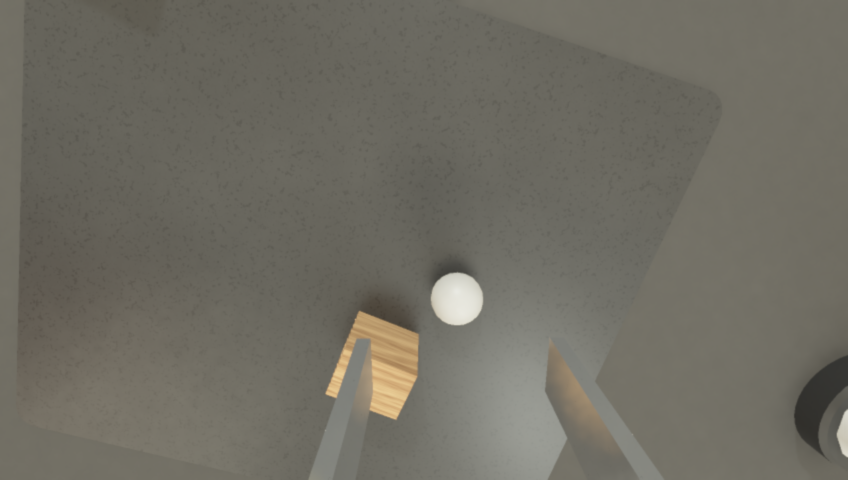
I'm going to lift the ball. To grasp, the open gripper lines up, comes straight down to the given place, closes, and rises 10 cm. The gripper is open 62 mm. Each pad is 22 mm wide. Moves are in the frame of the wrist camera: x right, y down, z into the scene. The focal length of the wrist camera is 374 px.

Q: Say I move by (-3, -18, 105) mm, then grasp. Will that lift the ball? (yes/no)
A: yes

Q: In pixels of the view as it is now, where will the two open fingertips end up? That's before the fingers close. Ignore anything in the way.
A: (389, 280) and (487, 279)
